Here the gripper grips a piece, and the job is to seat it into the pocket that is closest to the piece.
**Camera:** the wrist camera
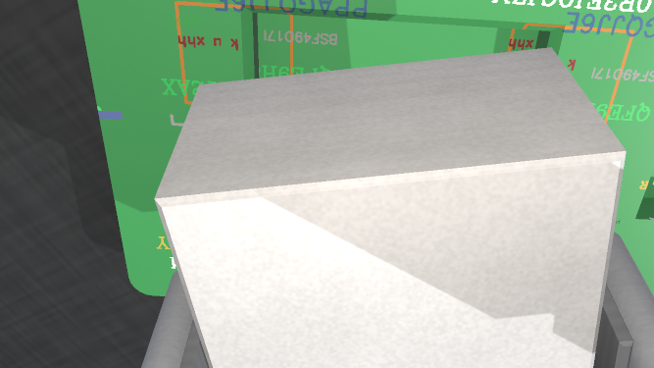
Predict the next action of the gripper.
Turn the piece 9° clockwise, as seen from its back end. Shift the piece 0.0016 m to the right and 0.0021 m further from the camera. Then guide it straight in.

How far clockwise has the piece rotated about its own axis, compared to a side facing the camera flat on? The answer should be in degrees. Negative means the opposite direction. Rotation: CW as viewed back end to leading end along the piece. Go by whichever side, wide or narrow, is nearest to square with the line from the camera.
1

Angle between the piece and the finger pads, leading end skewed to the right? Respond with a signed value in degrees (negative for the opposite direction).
-1
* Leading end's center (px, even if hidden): (386, 213)
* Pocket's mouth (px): (390, 160)
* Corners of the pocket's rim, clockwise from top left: (251, 15), (553, 34), (497, 271), (259, 261)
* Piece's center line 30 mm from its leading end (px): (398, 314)
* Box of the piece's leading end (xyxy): [206, 51, 544, 336]
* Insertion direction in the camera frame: [-0.02, -0.62, 0.78]
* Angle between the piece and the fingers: 1°
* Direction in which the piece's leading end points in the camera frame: [-0.04, -0.61, 0.79]
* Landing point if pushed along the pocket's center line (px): (382, 152)
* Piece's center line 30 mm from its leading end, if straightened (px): (394, 316)
